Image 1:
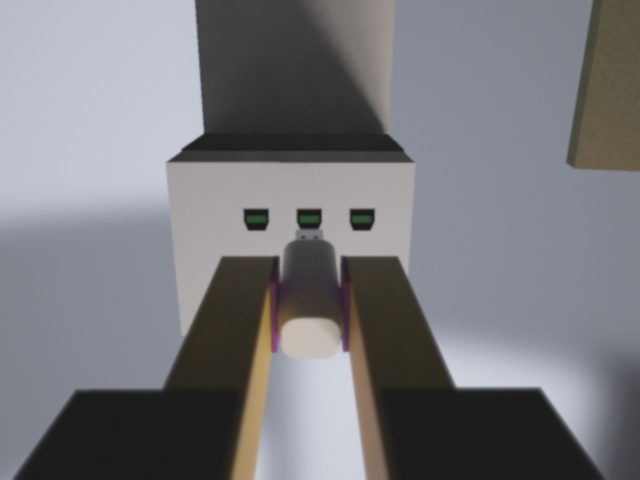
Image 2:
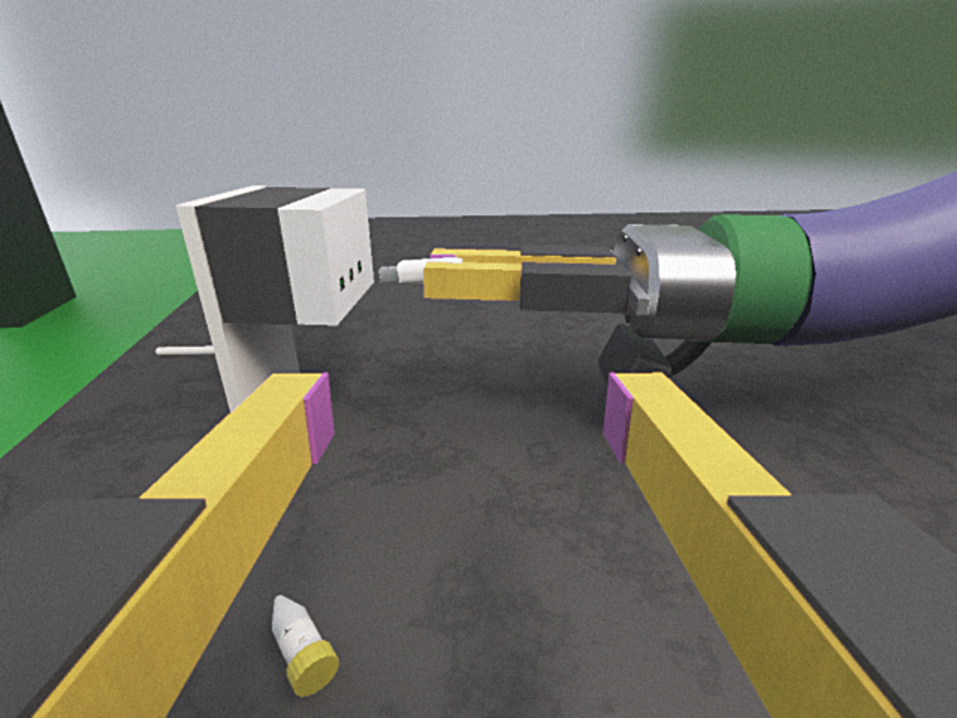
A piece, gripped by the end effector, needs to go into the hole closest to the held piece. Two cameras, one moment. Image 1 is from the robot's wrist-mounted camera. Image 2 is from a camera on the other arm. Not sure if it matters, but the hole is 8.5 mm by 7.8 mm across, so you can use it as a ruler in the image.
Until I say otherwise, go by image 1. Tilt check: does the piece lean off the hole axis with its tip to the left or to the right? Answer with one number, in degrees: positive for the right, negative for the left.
0
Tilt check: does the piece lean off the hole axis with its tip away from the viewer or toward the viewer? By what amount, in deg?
6 deg toward
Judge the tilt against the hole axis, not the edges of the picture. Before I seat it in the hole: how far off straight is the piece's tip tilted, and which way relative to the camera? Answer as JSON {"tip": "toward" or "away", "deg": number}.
{"tip": "toward", "deg": 6}
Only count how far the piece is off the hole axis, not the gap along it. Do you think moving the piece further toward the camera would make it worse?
No
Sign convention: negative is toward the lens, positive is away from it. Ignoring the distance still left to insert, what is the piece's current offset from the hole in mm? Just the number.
0.7
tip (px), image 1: (309, 240)
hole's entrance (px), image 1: (309, 219)
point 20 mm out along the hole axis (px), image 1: (309, 239)
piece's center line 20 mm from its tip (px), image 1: (309, 272)
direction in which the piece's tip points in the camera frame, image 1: [-0.02, -0.42, 0.90]
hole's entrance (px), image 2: (351, 274)
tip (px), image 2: (381, 274)
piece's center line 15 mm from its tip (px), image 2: (405, 272)
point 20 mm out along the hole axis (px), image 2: (383, 275)
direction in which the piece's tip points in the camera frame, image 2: [-0.99, 0.05, 0.10]
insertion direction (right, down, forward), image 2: [-1.00, -0.04, 0.05]
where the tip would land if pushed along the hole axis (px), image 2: (351, 273)
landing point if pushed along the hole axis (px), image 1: (309, 221)
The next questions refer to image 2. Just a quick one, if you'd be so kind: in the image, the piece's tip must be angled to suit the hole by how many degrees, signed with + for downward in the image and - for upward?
-5°
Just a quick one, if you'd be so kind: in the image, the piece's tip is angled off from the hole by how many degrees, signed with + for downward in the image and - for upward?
+5°
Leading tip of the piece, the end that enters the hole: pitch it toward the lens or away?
Toward the lens
